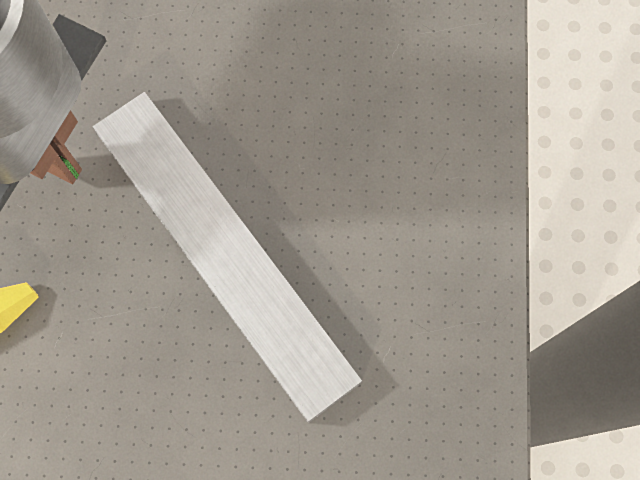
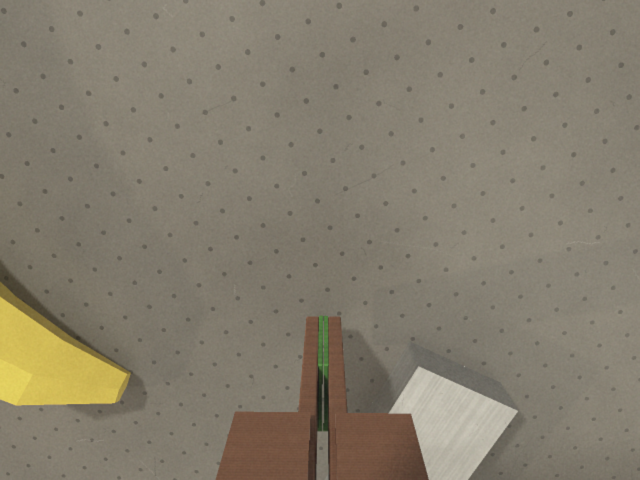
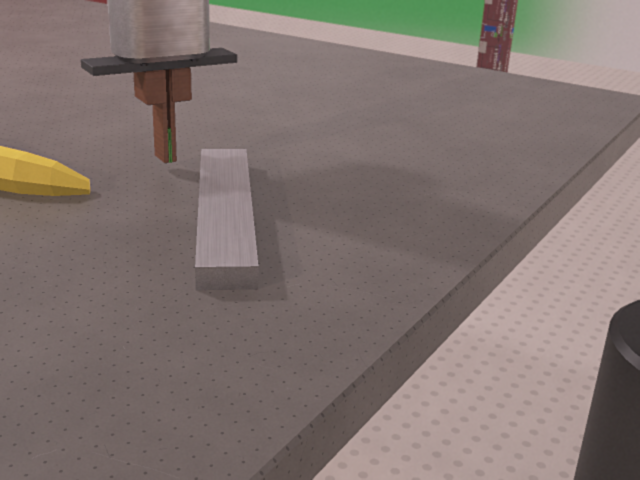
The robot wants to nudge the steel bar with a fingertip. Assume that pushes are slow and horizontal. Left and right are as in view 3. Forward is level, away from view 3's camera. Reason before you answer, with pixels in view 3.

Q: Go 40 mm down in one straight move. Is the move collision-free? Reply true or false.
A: Path of the gripper's tip: (165, 159) to (167, 213)
Height above the table: 8 mm to -32 mm
After 9 mm, a finger hits the table at (160, 167).
Answer: false
